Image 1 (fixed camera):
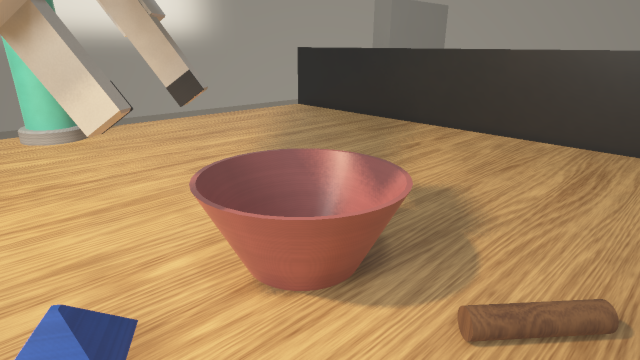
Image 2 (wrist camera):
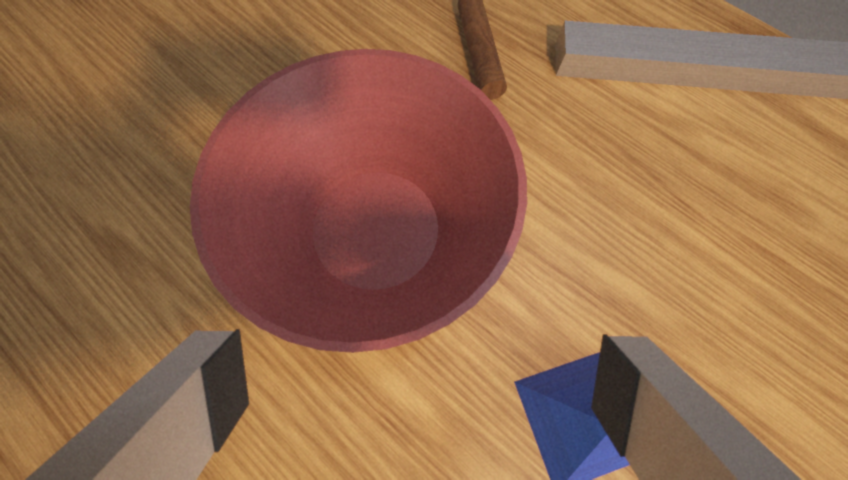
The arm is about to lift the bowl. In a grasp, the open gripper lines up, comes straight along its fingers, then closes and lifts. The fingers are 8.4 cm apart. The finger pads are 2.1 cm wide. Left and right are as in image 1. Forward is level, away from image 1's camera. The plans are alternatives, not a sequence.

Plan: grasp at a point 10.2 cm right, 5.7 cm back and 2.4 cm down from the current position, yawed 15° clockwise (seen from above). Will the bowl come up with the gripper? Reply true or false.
false

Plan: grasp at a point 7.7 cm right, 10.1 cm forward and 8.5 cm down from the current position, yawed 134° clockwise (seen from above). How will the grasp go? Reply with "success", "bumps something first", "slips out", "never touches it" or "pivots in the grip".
bumps something first
